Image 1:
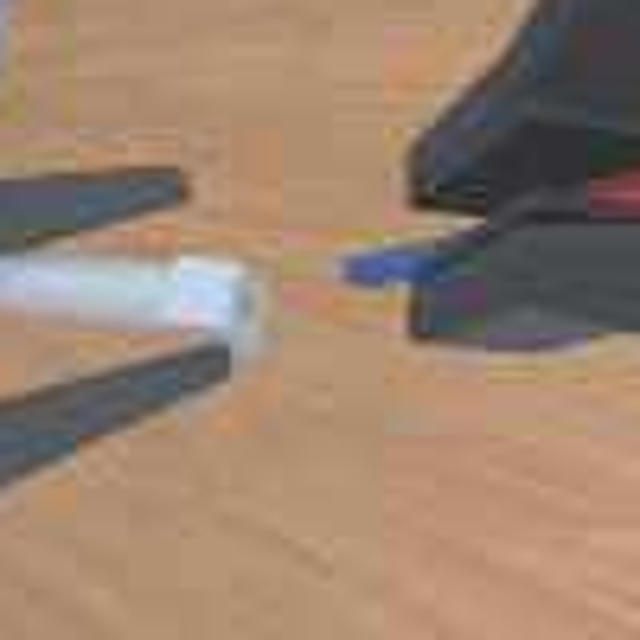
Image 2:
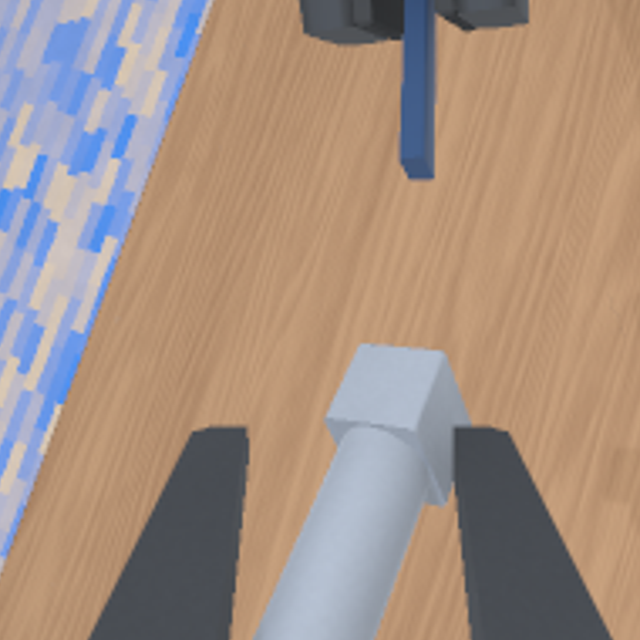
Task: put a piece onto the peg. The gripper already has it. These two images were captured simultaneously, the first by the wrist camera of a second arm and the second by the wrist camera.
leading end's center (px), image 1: [249, 308]
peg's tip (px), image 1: [358, 274]
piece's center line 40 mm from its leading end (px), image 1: [10, 278]
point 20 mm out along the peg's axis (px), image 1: [248, 300]
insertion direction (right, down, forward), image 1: [0.74, 0.00, -0.68]
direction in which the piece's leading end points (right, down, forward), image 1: [0.93, 0.21, -0.31]
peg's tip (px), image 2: [416, 169]
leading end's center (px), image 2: [417, 385]
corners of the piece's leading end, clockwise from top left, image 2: [357, 340], [445, 349], [474, 428], [391, 417]
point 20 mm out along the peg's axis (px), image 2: [412, 341]
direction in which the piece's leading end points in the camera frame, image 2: [0.36, -0.65, 0.67]
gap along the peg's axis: 23.7 mm
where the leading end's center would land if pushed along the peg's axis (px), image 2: [421, 182]
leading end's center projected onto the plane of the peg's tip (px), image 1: [377, 278]

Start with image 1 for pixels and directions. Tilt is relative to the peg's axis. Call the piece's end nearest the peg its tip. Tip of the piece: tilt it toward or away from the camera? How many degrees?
Toward, 19°

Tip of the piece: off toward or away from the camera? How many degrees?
Away, 19°

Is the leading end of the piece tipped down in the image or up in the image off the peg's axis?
down

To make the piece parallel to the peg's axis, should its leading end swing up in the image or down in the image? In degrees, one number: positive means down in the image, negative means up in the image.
-20

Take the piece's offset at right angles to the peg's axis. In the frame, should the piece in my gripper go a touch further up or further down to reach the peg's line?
up

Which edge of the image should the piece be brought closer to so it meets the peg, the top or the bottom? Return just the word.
top

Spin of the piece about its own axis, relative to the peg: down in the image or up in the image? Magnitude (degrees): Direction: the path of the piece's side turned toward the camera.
up, 7 deg

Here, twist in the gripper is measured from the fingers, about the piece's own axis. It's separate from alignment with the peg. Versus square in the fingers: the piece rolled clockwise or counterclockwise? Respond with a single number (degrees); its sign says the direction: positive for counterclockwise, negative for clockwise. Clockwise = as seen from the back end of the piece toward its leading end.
19

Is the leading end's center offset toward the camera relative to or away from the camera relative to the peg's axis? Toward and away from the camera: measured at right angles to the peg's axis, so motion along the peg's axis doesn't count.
away

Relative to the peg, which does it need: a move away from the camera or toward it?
toward

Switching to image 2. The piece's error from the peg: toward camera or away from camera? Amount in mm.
Away from camera, 3.5 mm.

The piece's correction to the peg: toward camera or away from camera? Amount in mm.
Toward camera, 3.5 mm.

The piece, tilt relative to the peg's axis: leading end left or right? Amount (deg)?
right, 17 deg

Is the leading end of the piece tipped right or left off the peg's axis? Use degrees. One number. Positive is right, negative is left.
17
